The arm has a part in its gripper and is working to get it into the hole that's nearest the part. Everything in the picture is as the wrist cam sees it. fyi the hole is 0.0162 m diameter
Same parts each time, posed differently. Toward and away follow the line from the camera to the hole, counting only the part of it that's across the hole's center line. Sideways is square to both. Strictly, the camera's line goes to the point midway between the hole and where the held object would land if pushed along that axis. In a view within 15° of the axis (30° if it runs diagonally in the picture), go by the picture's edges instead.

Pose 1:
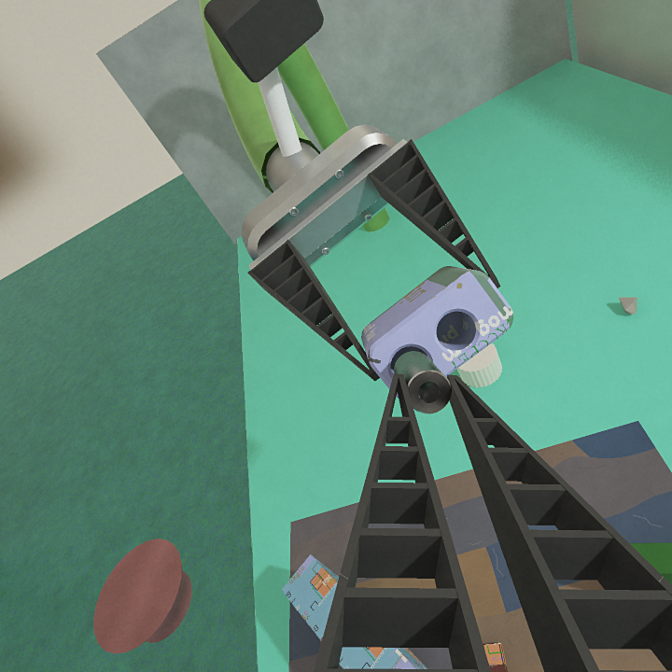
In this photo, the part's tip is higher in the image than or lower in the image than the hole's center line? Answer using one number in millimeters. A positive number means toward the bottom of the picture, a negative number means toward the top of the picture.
-0.1

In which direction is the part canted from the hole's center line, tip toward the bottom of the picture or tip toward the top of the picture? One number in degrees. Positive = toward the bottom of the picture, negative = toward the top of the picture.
0.3

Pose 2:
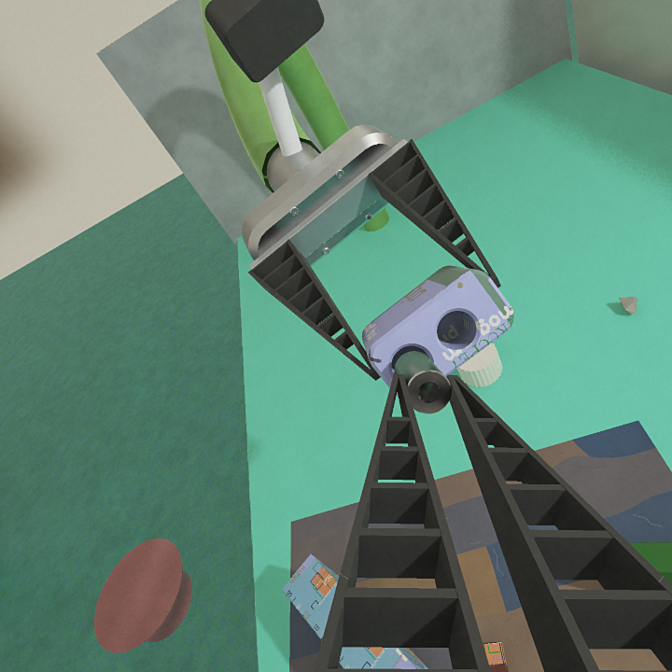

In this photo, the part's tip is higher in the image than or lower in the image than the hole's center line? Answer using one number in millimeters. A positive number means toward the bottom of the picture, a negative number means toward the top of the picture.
0.1

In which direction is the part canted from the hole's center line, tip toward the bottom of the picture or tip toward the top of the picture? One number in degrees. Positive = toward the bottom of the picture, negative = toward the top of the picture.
0.3

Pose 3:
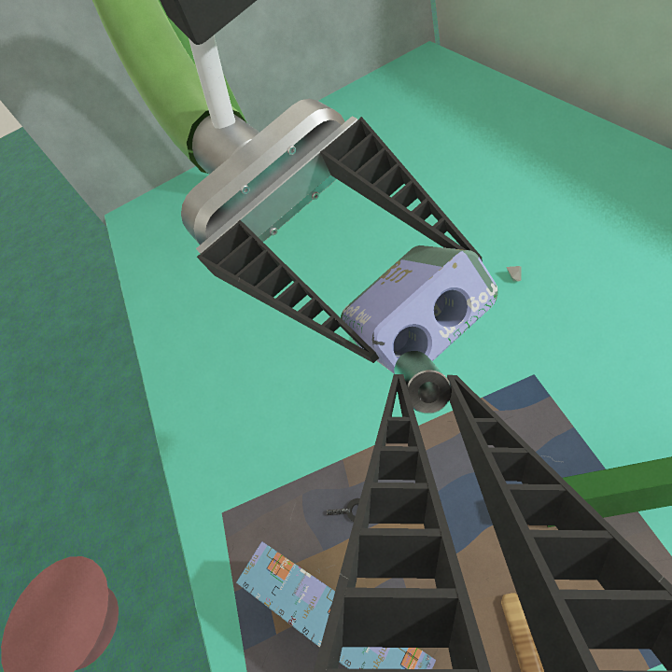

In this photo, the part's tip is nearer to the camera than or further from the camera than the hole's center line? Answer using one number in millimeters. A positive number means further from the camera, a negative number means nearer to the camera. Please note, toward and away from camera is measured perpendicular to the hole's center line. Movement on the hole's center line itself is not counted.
-1.0

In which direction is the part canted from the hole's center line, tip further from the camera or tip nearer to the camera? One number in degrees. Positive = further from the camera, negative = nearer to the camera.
15.5

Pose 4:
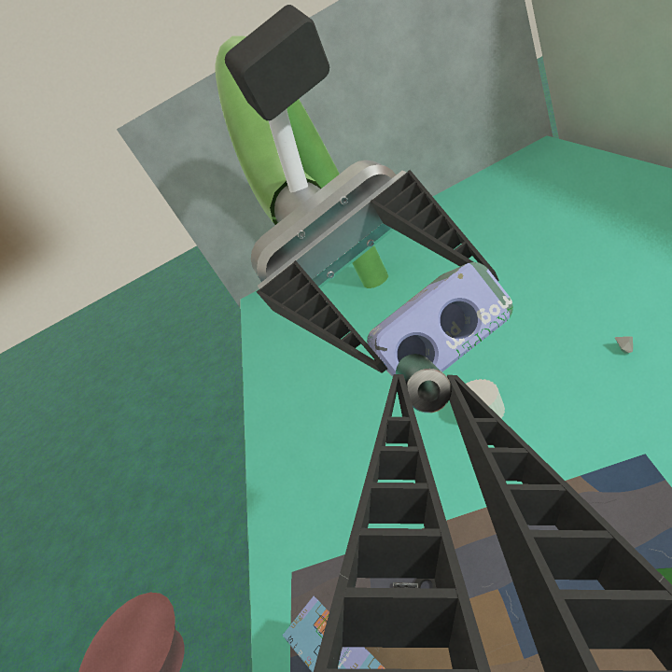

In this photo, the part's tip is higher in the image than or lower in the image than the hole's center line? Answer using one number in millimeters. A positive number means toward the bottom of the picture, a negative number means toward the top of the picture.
6.6

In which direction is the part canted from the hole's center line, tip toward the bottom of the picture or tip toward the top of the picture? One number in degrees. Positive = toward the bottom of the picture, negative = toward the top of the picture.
-5.5

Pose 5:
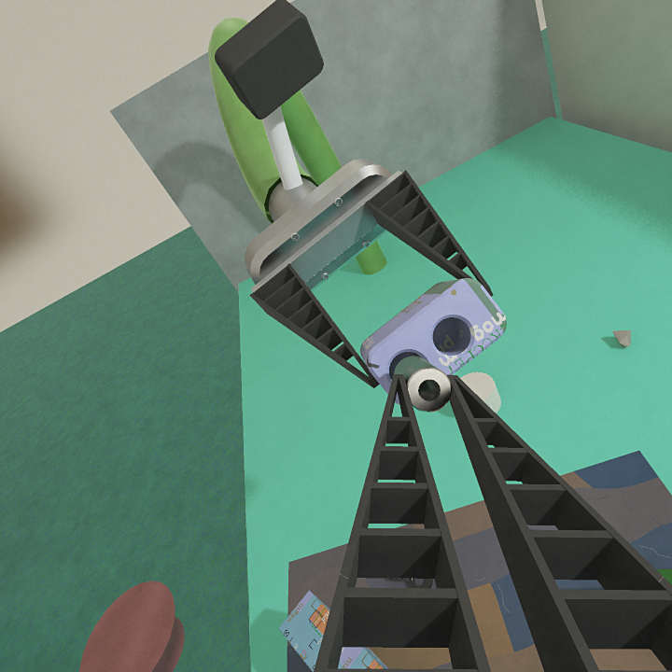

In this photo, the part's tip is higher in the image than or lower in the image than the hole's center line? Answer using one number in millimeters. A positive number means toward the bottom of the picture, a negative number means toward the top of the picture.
0.0

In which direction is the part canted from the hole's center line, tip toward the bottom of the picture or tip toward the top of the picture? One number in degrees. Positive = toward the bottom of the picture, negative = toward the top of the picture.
-0.4

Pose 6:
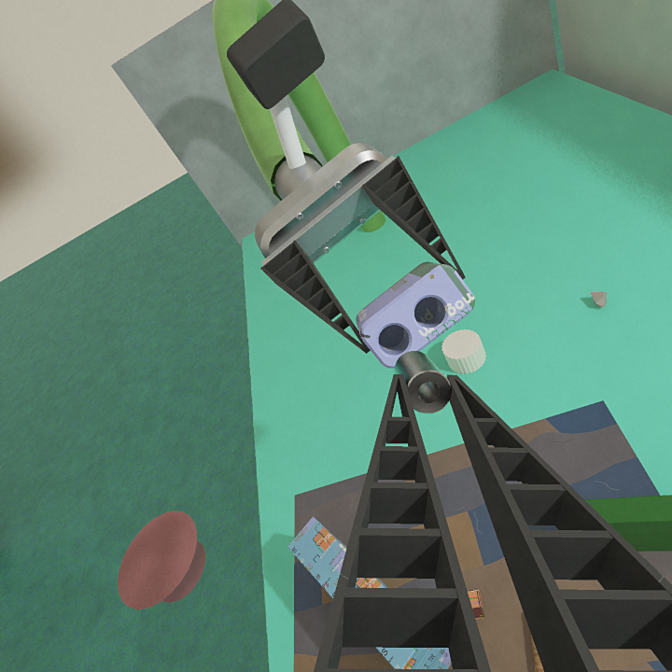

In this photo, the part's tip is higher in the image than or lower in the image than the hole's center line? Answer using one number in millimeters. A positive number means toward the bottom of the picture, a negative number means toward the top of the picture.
0.0

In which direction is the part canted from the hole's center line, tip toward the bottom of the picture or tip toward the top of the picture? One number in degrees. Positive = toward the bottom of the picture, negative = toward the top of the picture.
0.0

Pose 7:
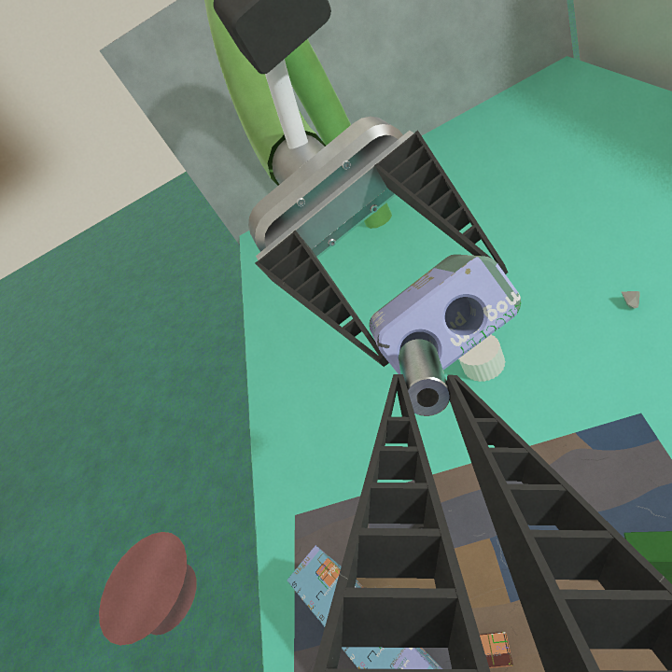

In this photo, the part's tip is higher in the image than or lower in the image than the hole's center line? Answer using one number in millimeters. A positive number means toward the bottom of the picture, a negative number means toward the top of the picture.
0.0

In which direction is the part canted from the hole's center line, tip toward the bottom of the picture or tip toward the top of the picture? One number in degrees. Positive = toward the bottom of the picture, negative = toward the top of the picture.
-13.8

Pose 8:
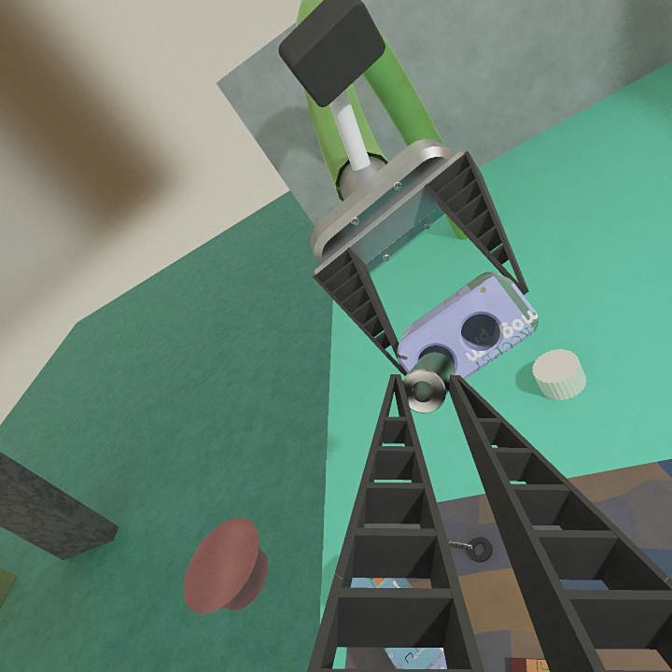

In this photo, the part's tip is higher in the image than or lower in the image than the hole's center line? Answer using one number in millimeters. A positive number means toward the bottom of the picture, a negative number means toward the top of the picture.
-2.1

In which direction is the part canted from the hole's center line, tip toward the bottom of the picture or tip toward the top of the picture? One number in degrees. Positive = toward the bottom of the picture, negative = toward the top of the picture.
0.2
